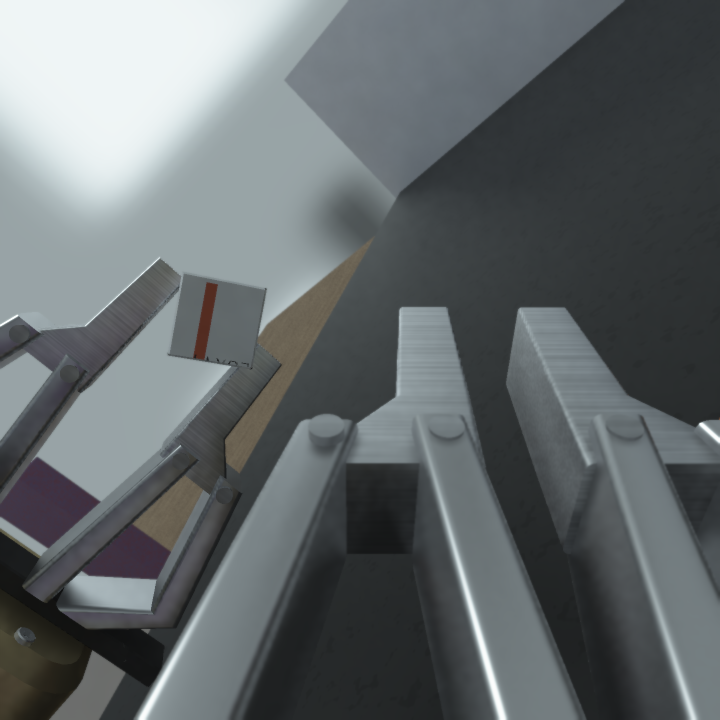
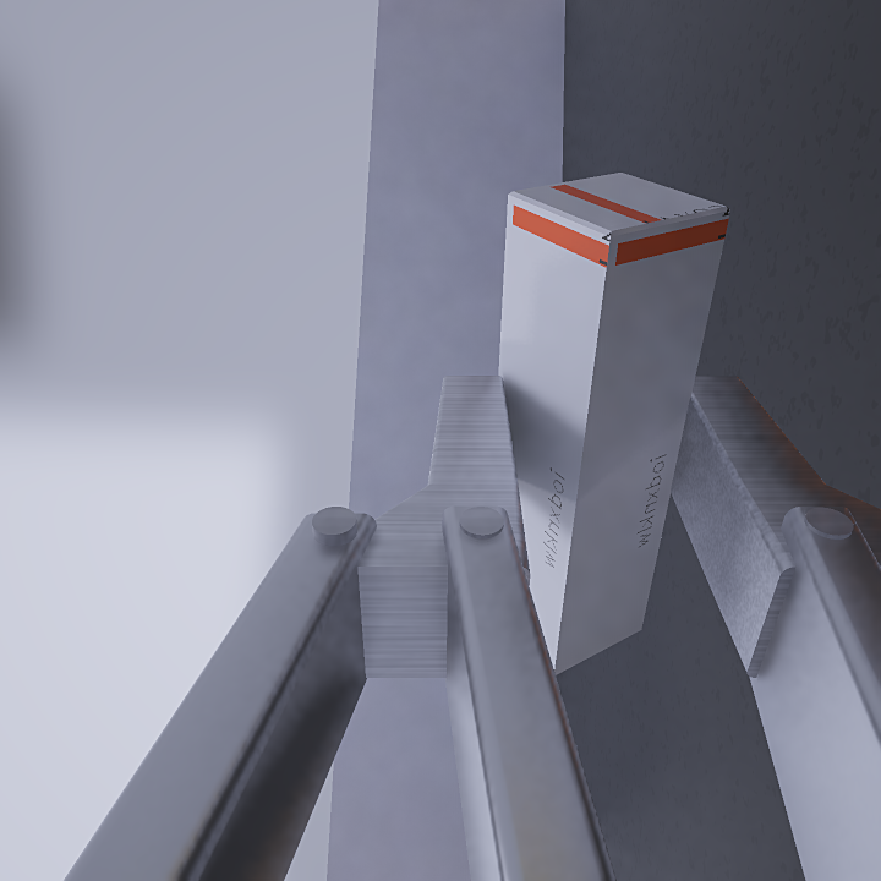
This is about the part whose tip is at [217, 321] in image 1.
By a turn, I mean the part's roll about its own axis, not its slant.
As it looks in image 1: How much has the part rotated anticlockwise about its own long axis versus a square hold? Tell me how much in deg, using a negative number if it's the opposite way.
31
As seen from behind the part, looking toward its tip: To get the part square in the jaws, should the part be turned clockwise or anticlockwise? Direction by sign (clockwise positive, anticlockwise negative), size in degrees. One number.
-31
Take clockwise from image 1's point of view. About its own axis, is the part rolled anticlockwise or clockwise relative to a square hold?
anticlockwise
